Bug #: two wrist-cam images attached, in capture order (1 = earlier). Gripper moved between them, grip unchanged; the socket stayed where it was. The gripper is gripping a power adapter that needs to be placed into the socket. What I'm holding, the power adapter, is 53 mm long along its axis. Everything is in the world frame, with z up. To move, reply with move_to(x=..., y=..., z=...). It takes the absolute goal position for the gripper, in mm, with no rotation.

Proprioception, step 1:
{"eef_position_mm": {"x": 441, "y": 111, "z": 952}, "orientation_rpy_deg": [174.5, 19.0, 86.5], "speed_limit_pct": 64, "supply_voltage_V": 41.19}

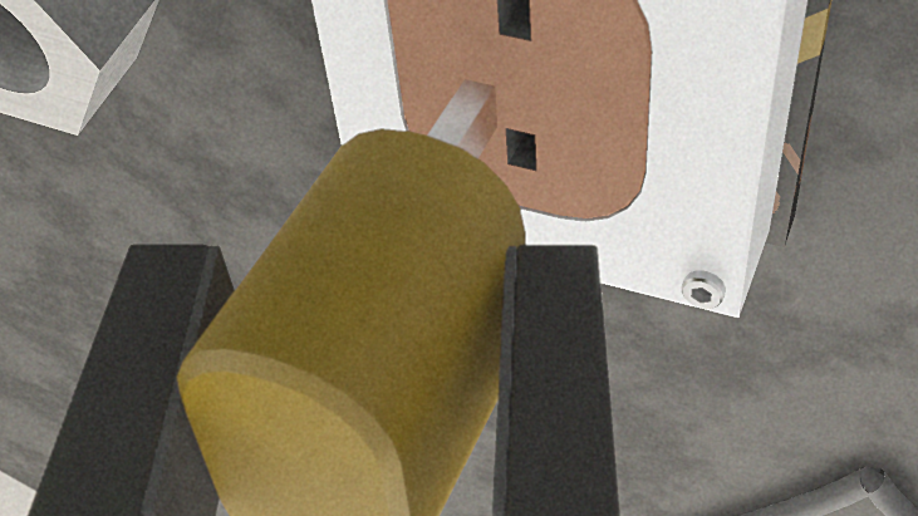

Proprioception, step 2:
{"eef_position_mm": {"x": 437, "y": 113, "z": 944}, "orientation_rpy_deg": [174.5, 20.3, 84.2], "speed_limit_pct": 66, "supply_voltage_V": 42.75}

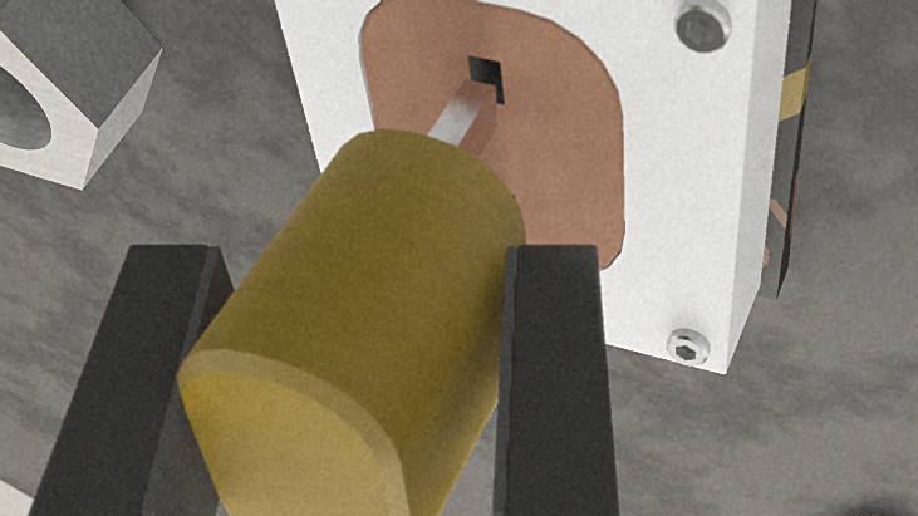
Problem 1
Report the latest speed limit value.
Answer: 66%
